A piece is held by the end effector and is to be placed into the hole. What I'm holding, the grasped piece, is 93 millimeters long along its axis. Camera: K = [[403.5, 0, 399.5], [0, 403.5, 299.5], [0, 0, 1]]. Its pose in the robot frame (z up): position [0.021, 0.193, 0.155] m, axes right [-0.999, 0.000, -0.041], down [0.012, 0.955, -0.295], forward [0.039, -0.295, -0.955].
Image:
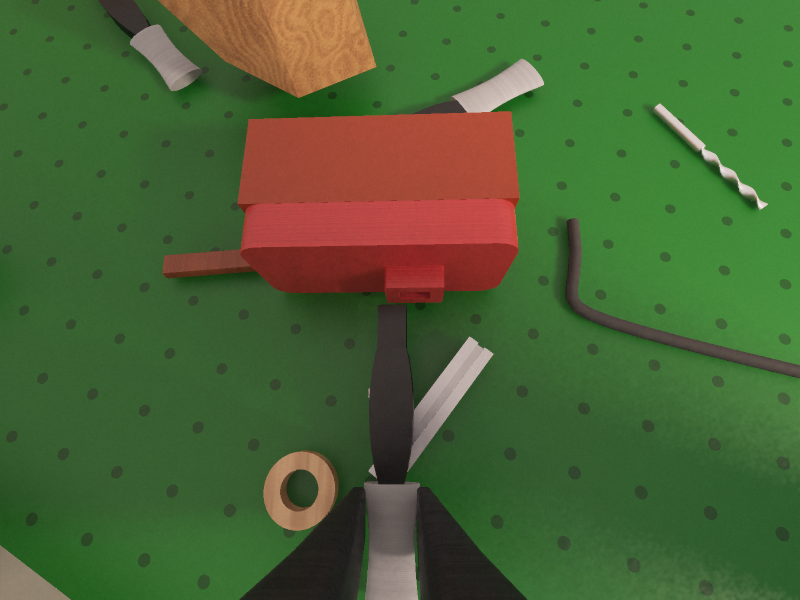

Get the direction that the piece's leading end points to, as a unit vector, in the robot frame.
[0.00, -1.00, 0.06]
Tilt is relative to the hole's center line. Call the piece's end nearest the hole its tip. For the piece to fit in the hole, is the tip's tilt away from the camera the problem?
No
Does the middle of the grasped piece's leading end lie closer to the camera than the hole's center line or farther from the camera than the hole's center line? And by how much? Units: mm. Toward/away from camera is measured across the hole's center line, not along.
Farther, 0.5 mm
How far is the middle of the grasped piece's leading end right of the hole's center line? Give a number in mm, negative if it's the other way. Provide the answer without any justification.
-7.4
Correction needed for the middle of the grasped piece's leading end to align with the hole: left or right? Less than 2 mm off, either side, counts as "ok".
Right
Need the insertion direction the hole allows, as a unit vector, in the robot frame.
[0.00, -1.00, 0.00]
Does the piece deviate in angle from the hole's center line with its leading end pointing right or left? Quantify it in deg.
0 deg
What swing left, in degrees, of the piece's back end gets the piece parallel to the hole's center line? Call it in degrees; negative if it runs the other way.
0
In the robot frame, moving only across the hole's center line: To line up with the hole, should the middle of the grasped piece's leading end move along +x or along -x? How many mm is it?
-x, 7.4 mm
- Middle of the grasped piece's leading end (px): (392, 306)
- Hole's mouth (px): (414, 295)
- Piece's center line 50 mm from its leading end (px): (392, 465)
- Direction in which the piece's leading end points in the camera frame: [0.00, -0.97, 0.24]
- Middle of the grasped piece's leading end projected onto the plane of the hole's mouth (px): (392, 296)
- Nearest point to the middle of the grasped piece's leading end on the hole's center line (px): (414, 306)
